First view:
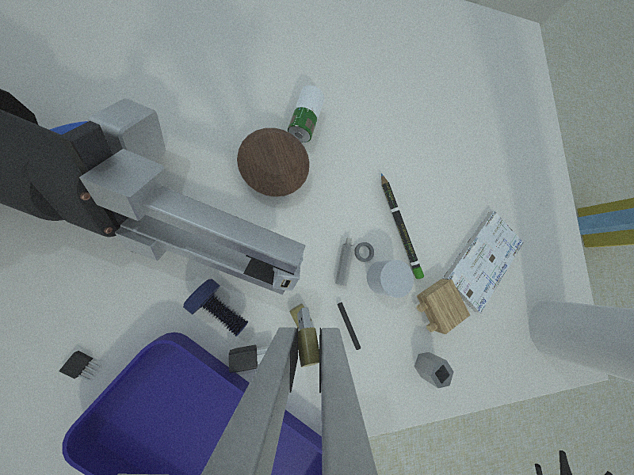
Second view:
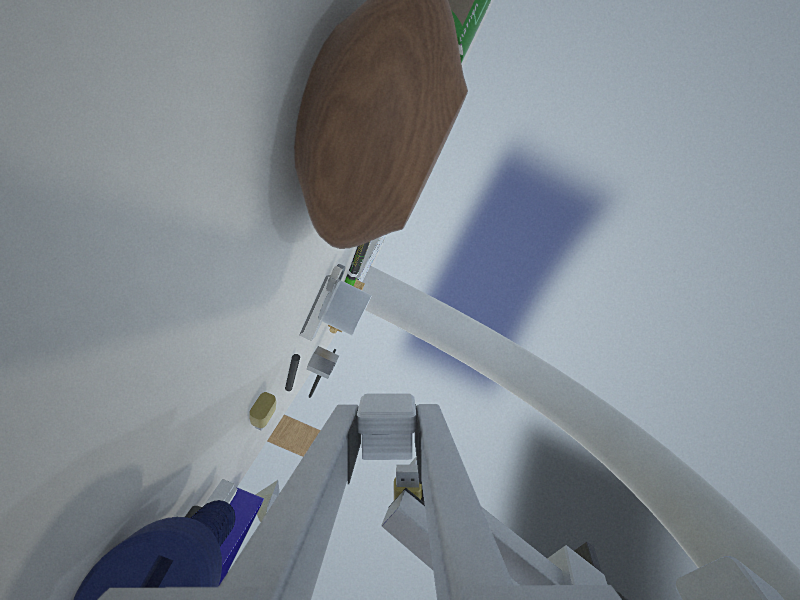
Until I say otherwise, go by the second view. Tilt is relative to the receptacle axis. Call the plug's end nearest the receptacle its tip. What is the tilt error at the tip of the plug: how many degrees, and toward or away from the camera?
12° toward the camera
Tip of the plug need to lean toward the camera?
No
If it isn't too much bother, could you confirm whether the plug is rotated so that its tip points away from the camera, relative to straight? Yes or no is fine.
No
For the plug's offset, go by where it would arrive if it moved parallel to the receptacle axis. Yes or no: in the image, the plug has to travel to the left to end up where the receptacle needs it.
Yes
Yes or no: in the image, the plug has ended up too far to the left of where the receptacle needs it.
No
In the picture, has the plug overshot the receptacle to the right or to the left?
It has overshot to the right.
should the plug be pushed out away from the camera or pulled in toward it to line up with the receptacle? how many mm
pulled in toward the camera, 11 mm
